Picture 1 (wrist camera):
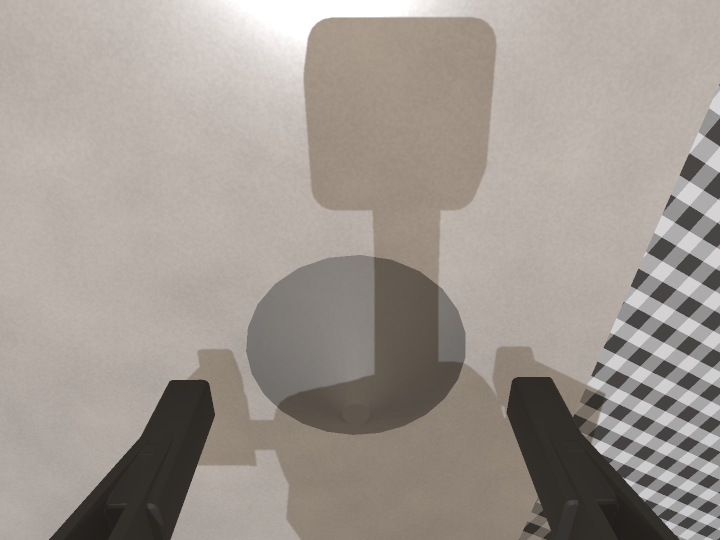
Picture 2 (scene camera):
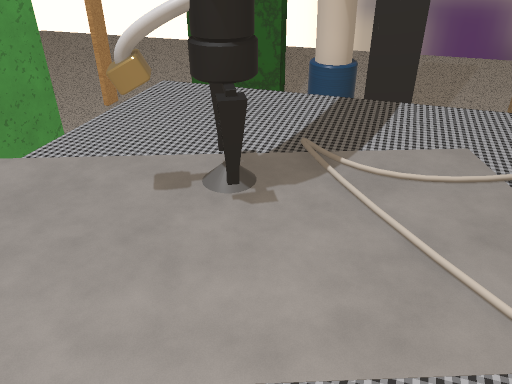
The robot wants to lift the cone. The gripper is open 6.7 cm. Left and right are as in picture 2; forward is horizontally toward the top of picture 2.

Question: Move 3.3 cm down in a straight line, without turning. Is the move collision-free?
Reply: No
